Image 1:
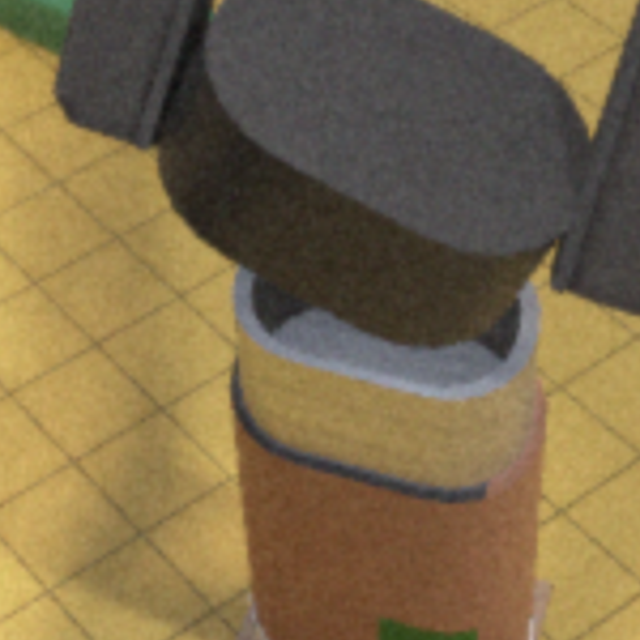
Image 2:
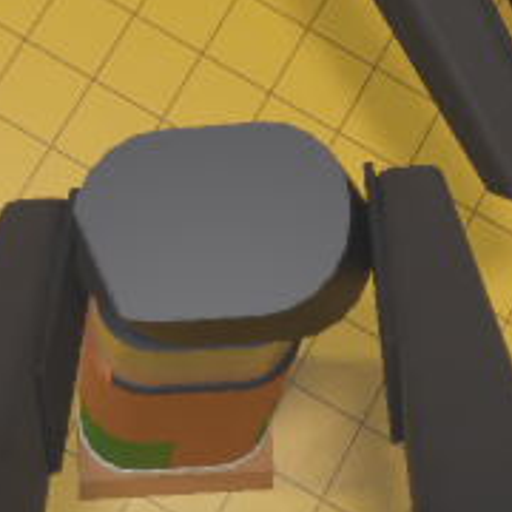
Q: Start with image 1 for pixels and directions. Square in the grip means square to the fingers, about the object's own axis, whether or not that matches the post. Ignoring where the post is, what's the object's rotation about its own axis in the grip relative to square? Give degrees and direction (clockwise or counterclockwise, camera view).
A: 4° clockwise
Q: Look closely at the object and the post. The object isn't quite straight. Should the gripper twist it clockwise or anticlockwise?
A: anticlockwise
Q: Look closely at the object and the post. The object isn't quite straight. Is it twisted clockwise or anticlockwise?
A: clockwise
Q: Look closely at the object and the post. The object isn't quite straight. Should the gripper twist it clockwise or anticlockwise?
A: anticlockwise
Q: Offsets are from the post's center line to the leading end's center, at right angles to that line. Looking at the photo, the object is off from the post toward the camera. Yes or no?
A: No
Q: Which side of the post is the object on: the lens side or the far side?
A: the far side
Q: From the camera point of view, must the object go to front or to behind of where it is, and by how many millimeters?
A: To front, 1.2 mm
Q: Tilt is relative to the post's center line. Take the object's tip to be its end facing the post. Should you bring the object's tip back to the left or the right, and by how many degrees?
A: The right, 20°
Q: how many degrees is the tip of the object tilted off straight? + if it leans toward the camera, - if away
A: -2°
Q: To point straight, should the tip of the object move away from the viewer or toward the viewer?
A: toward
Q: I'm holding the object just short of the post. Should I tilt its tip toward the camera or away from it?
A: Toward the camera.
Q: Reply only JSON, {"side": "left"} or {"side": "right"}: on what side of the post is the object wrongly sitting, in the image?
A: {"side": "left"}
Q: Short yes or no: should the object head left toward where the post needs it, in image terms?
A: No
